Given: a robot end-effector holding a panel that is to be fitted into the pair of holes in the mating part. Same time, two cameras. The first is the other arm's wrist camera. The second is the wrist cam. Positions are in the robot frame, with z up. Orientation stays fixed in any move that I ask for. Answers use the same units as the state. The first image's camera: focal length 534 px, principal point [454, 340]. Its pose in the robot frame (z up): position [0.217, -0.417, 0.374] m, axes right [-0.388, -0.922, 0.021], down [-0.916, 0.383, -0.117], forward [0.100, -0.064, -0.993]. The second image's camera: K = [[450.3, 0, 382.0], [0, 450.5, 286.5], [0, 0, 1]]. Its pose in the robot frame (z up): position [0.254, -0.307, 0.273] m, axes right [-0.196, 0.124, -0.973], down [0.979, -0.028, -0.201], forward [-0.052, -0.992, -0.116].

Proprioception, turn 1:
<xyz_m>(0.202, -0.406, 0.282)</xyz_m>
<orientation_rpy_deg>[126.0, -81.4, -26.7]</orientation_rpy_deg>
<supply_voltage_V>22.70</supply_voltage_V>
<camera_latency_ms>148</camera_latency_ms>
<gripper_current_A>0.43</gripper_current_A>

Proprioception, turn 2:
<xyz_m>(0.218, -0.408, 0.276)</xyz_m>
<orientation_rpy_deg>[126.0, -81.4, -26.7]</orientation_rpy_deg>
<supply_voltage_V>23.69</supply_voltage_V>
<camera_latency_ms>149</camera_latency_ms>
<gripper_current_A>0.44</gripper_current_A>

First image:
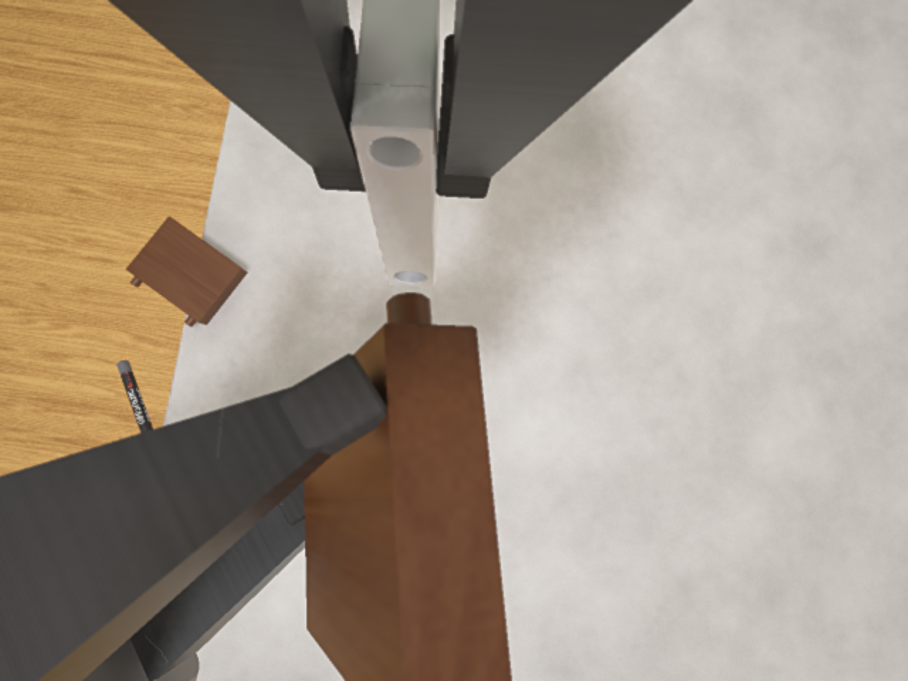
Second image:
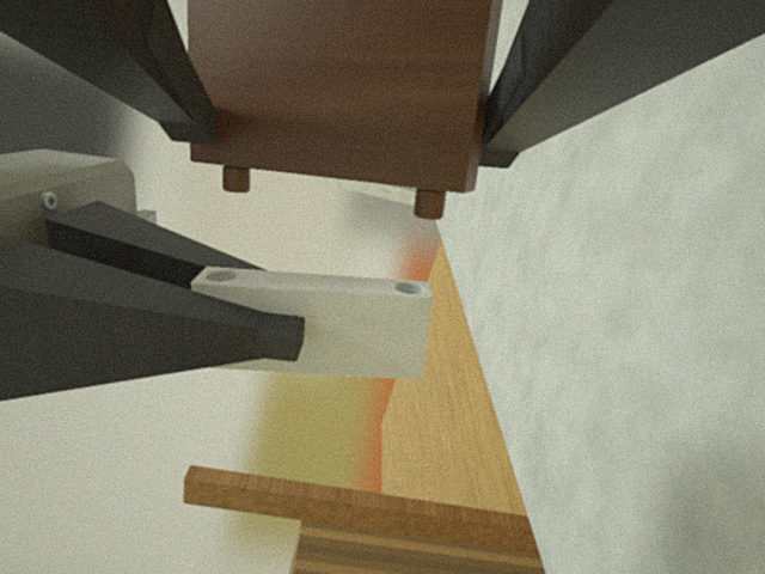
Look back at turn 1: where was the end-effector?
(0.202, -0.406, 0.282)
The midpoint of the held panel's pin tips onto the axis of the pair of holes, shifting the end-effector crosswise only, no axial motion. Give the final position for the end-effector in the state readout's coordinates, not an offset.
(0.216, -0.414, 0.278)
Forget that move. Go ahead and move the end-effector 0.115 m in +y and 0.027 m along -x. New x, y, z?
(0.191, -0.293, 0.276)
